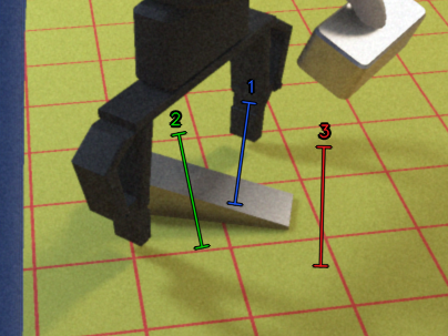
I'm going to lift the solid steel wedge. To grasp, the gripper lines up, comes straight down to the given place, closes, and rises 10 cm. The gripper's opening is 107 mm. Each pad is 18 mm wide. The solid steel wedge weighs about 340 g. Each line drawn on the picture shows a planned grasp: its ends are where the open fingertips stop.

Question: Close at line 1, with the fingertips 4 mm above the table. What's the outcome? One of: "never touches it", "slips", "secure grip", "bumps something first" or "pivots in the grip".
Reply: bumps something first
